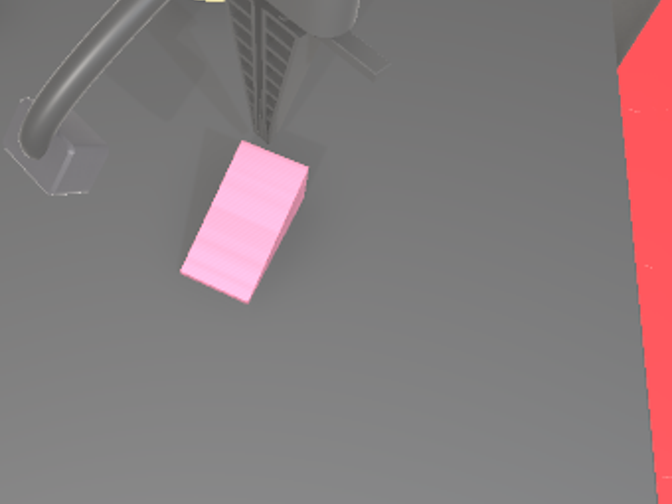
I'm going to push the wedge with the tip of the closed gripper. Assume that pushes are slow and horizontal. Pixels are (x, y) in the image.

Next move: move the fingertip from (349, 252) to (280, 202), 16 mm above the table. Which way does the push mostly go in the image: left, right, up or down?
left

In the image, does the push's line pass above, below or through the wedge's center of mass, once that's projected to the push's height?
Above it

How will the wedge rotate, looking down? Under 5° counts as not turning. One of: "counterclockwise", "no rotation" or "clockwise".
counterclockwise
